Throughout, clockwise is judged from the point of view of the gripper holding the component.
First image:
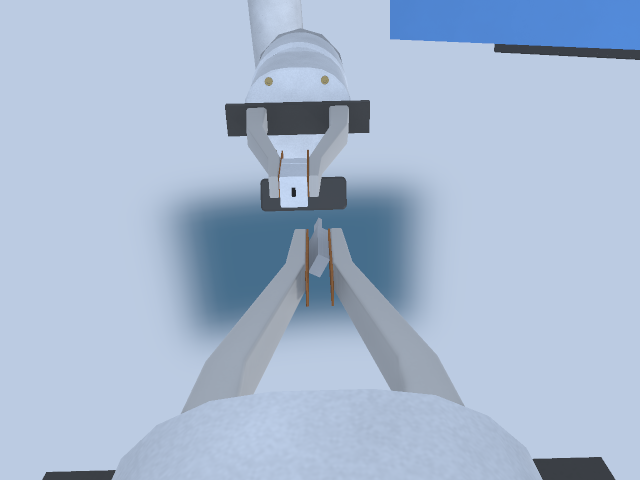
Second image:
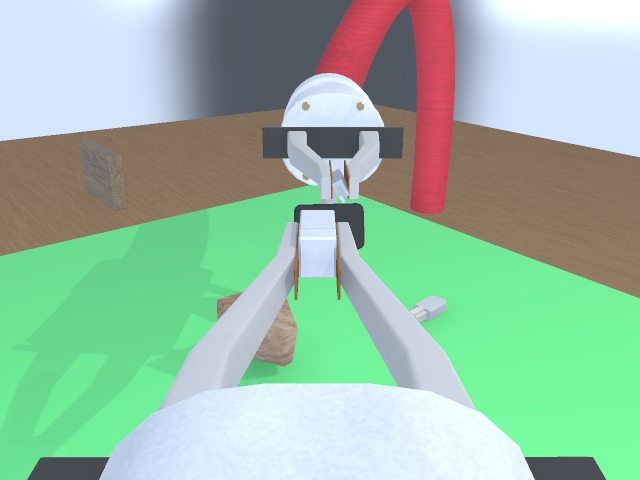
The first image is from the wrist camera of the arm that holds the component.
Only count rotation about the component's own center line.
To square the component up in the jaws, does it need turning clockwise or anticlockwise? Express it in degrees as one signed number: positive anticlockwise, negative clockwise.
+28
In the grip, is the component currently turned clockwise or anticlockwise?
Clockwise
